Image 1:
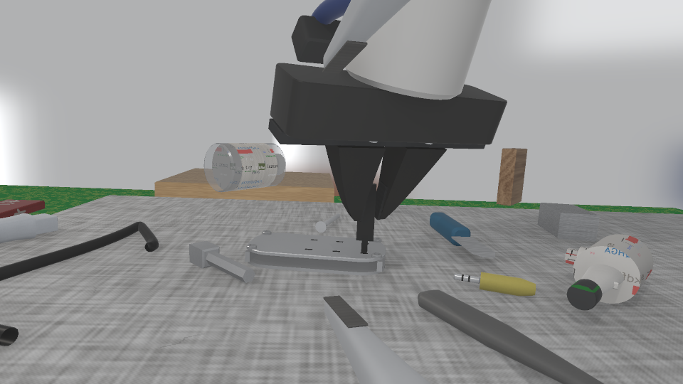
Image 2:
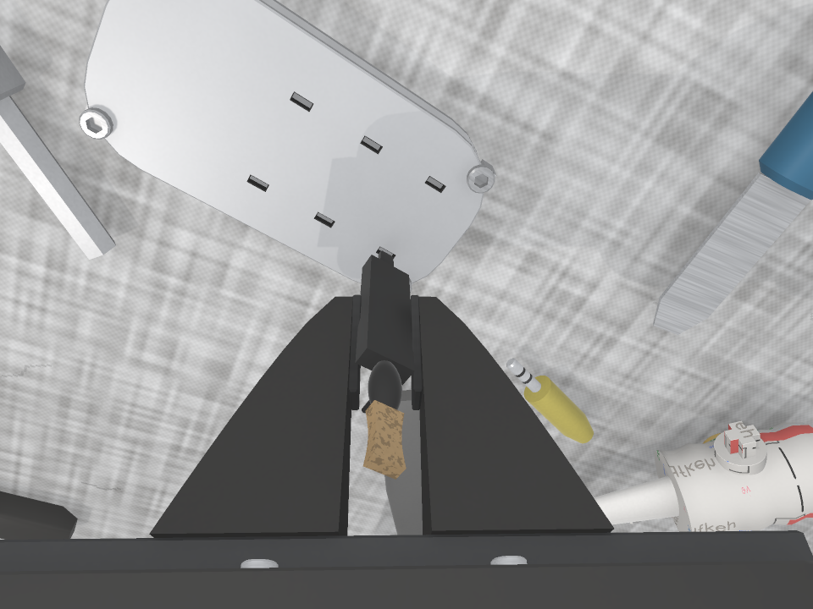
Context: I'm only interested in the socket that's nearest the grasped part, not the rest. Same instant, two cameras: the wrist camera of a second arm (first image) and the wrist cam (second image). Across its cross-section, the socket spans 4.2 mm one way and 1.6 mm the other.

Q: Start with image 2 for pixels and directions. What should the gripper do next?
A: It's lined up and straight, so guide it straight in.

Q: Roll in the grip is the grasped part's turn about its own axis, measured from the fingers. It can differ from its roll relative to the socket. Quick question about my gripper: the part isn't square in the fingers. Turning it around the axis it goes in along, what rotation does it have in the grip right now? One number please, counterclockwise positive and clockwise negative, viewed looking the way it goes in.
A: -32°

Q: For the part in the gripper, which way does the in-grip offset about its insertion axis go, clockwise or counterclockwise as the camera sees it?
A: clockwise

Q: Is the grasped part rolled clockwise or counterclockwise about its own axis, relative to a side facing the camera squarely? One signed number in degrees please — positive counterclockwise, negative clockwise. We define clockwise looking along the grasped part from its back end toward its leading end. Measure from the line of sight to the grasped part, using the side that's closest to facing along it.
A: -32
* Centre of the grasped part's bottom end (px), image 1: (364, 253)
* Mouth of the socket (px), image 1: (364, 253)
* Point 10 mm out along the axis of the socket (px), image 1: (365, 237)
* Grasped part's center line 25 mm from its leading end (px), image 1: (366, 212)
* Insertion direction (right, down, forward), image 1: [-0.04, 0.99, 0.16]
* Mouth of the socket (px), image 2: (385, 253)
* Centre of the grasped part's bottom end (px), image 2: (385, 254)
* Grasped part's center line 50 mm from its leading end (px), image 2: (385, 396)
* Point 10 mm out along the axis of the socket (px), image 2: (385, 275)
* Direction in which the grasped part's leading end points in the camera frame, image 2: [-0.03, -0.56, 0.83]
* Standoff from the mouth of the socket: 0.2 mm
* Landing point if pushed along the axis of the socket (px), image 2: (385, 253)
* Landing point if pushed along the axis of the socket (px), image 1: (364, 253)
